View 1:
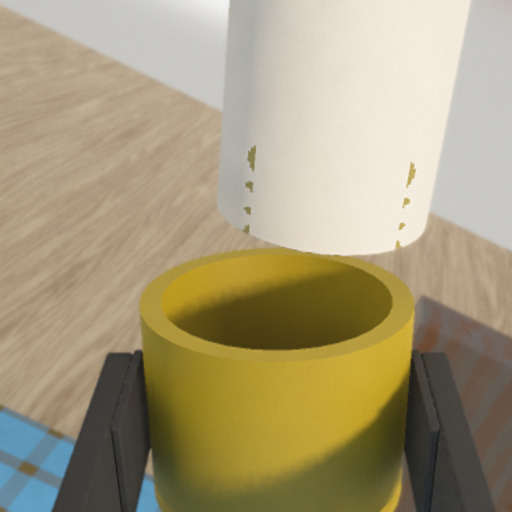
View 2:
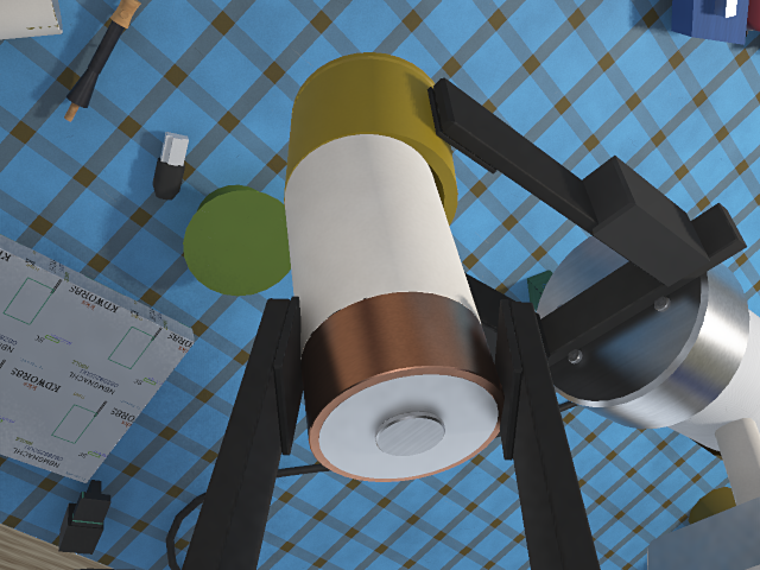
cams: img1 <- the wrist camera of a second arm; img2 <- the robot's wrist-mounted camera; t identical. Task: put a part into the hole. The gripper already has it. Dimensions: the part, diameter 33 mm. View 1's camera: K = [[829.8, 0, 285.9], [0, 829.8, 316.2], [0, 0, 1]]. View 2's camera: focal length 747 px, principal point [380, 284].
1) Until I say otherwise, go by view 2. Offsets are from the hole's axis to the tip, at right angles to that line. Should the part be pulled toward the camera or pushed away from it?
pushed
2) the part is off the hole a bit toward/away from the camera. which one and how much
toward, 11 mm
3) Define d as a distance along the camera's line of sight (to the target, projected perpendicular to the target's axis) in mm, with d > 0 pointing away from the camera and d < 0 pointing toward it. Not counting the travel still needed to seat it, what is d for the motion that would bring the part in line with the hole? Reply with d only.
11
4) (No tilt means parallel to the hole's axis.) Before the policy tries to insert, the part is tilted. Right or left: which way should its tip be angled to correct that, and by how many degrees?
Right, 7.2 degrees
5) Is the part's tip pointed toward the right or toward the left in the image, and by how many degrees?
Toward the left, 7.2°
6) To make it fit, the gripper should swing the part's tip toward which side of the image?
Right
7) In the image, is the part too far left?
Yes
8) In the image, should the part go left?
No
